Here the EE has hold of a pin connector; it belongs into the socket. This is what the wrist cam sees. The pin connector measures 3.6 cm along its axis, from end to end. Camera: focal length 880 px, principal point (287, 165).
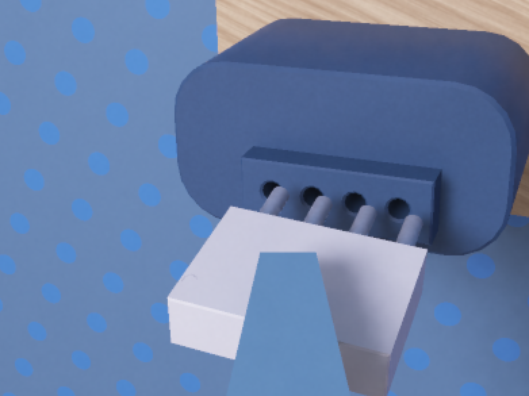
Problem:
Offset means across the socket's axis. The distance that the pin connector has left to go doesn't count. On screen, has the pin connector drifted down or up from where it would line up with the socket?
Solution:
Up

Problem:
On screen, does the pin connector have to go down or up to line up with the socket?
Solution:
Down

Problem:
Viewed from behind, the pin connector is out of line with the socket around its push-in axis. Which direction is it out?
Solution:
Clockwise

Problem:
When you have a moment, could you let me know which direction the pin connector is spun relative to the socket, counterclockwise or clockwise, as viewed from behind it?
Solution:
Clockwise

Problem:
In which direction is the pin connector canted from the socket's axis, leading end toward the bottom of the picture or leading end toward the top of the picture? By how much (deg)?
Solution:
9.7 degrees up

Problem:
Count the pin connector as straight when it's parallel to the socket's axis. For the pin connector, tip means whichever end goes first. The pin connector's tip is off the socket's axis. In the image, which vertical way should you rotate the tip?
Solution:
Down
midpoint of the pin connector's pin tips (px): (346, 207)
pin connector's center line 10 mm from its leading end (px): (328, 241)
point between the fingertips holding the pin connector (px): (287, 305)
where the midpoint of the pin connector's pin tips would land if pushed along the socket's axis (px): (354, 195)
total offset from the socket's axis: 4 mm
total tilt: 9.8 degrees
